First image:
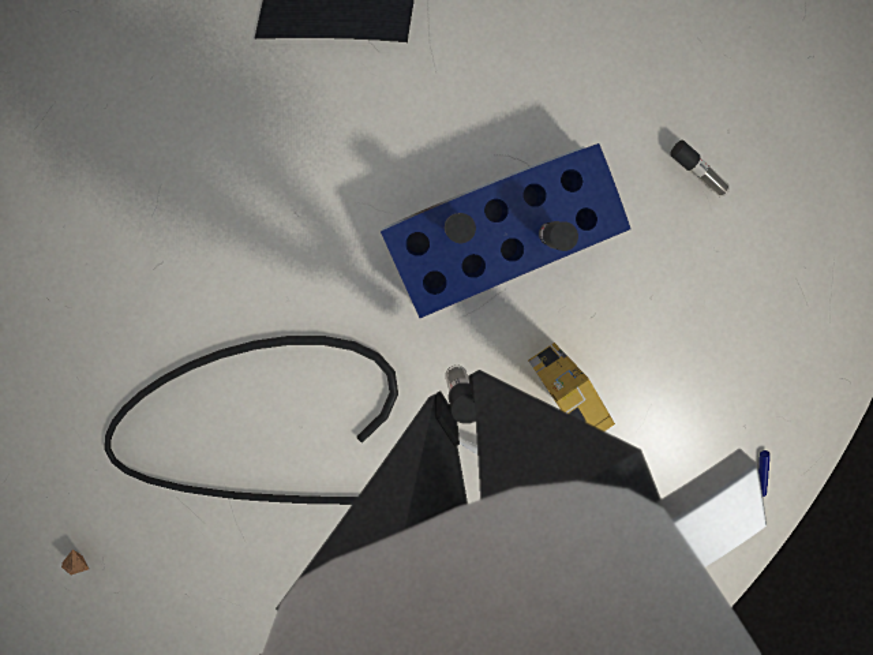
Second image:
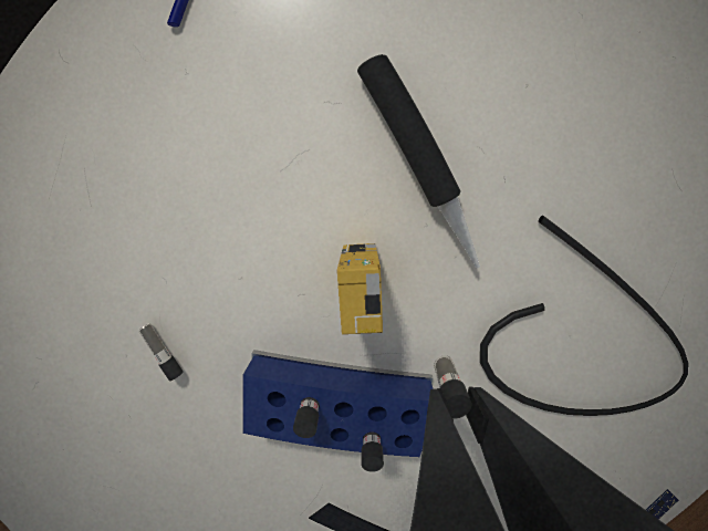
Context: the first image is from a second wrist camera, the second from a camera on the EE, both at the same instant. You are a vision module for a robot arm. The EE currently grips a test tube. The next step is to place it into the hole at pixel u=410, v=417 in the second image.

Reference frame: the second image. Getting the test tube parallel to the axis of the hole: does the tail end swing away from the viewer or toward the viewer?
away
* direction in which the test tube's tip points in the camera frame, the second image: [0.07, -0.22, 0.97]
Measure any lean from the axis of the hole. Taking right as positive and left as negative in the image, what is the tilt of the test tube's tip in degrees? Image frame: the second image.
2°
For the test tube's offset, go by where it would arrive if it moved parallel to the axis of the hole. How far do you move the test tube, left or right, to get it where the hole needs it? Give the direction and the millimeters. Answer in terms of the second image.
23.0 mm left
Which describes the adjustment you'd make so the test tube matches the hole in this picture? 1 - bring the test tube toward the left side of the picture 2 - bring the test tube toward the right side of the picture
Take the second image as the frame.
1
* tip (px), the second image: (443, 363)
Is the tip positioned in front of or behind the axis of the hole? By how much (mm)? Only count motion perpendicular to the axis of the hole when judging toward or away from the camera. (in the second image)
in front, 31.3 mm
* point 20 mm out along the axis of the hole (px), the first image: (435, 290)
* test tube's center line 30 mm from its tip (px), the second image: (454, 397)
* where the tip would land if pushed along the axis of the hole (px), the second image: (440, 355)
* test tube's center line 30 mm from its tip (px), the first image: (465, 402)
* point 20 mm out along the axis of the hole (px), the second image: (414, 441)
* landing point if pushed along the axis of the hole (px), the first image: (454, 368)
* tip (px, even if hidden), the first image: (455, 374)
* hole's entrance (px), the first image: (434, 282)
